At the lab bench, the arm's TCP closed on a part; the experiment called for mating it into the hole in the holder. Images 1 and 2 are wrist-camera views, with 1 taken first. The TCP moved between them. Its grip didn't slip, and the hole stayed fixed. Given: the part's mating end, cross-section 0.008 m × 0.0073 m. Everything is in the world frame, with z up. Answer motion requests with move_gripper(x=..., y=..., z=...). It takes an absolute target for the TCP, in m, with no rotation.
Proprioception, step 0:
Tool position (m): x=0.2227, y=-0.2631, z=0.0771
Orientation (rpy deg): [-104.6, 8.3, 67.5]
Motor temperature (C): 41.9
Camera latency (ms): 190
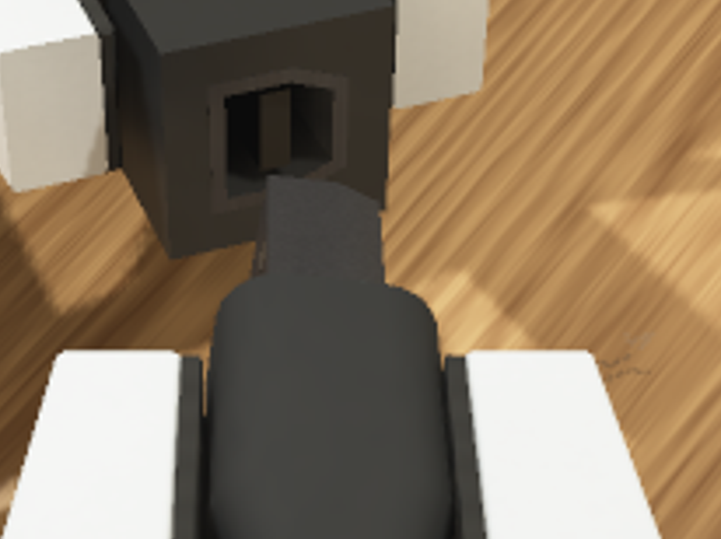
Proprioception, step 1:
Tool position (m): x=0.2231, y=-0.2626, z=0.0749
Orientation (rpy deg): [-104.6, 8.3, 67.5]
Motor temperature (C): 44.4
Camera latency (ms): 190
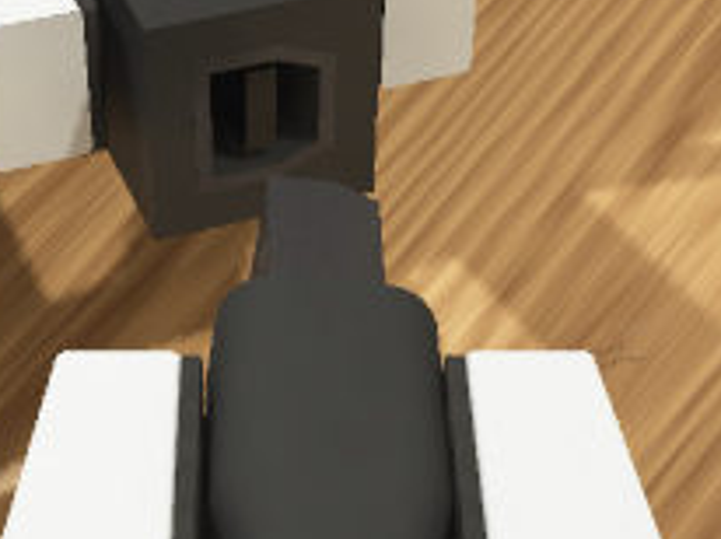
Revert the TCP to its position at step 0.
move_gripper(x=0.2227, y=-0.2631, z=0.0771)
